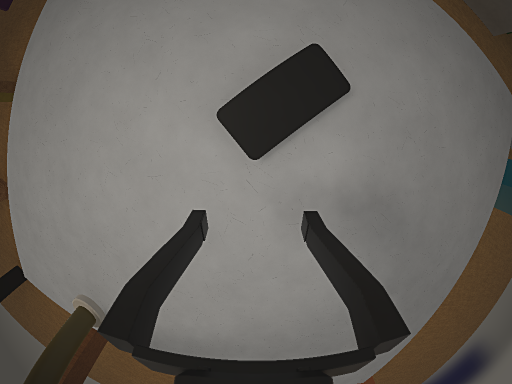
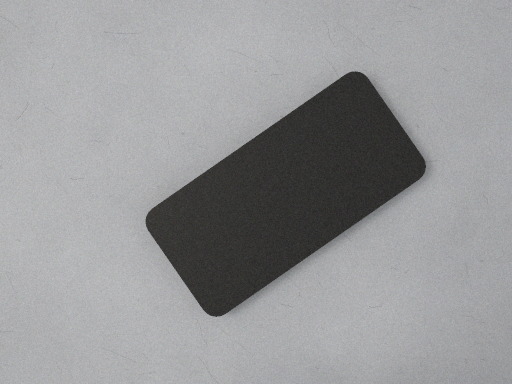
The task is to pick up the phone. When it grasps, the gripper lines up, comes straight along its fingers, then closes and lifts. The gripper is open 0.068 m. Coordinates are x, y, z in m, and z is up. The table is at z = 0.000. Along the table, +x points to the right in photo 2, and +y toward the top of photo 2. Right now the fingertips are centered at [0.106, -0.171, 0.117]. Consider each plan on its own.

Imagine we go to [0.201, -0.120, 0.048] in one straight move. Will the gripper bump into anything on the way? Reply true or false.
false

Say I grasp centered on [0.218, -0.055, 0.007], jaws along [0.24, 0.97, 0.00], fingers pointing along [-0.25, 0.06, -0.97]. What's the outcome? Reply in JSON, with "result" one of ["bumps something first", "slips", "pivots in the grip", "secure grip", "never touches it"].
{"result": "slips"}

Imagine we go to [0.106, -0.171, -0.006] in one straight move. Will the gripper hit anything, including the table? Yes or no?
Yes

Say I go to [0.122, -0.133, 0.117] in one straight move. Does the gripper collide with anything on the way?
No.
